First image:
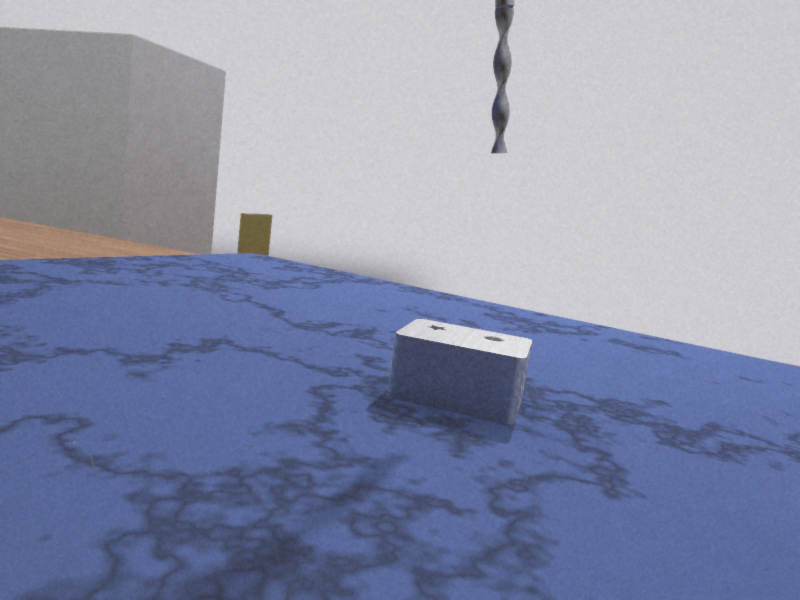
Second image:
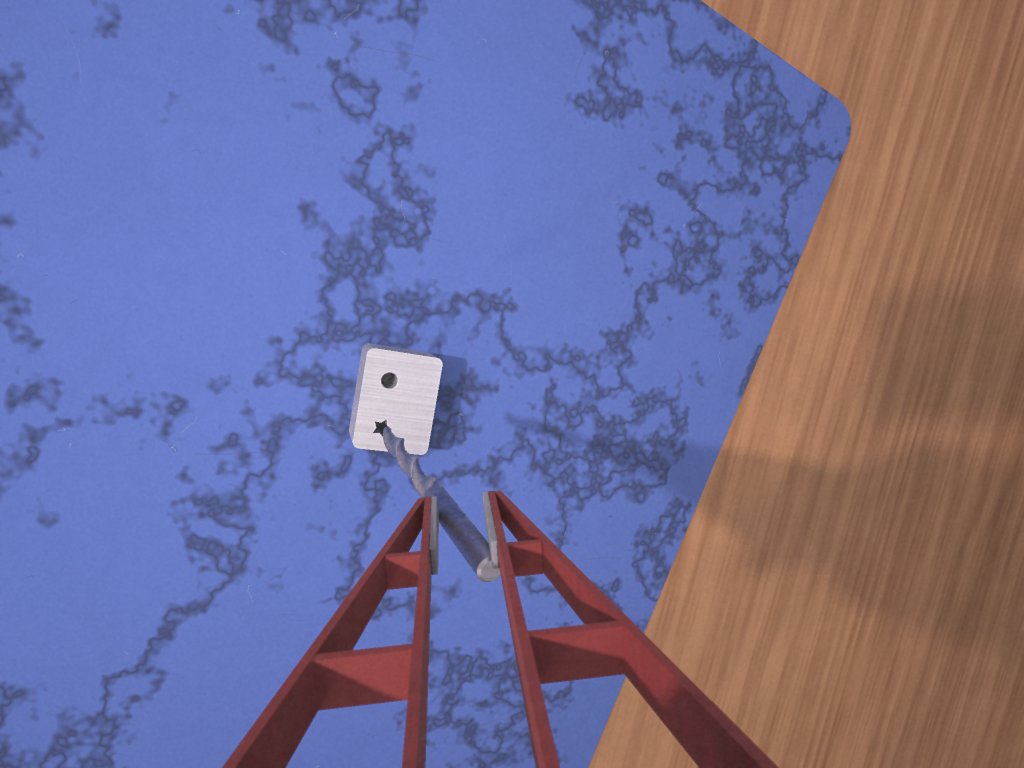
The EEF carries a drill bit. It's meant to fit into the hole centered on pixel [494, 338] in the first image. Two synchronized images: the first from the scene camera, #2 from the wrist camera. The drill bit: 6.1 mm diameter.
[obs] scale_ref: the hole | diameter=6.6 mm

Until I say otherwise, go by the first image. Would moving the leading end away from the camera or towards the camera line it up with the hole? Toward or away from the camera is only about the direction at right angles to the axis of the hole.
towards
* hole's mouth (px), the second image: x=389, y=380
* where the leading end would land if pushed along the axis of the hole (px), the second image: x=368, y=399
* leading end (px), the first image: x=499, y=153
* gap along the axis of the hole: 61.8 mm
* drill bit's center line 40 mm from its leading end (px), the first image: x=503, y=24
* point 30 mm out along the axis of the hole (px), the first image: x=508, y=251

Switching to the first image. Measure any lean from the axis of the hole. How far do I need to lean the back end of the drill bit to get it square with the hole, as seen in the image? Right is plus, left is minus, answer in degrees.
7°
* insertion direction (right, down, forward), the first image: [-0.13, 0.98, 0.17]
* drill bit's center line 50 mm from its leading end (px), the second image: x=441, y=503

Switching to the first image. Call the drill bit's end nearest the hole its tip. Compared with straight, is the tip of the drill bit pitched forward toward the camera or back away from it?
The tip is pitched back away from the camera.
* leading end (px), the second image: x=388, y=435
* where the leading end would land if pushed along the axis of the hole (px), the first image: x=471, y=330
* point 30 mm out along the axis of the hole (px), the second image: x=400, y=393

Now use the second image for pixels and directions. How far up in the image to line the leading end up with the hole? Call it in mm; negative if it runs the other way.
7.4

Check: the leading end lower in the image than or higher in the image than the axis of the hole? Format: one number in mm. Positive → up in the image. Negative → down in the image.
-7.4

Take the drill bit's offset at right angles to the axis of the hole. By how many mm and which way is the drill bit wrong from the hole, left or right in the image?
8.7 mm left
